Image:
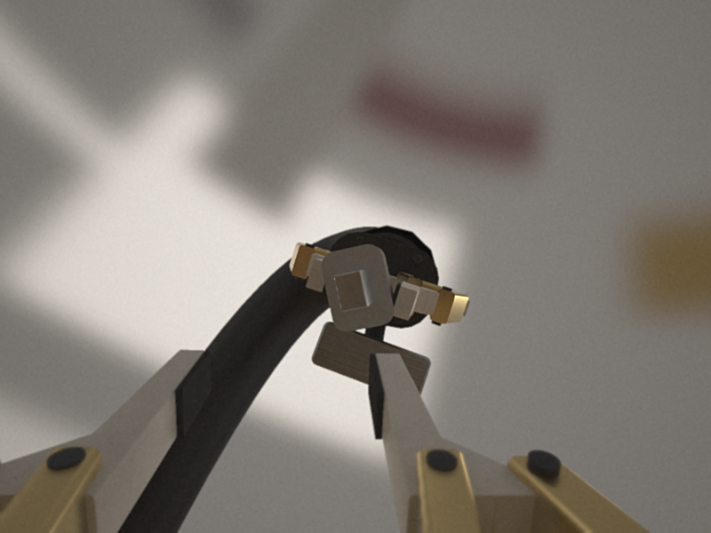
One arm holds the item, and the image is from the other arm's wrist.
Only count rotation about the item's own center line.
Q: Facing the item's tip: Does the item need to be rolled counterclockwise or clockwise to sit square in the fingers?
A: clockwise
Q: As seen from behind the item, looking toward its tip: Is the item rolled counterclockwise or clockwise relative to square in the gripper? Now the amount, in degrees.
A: 30° clockwise
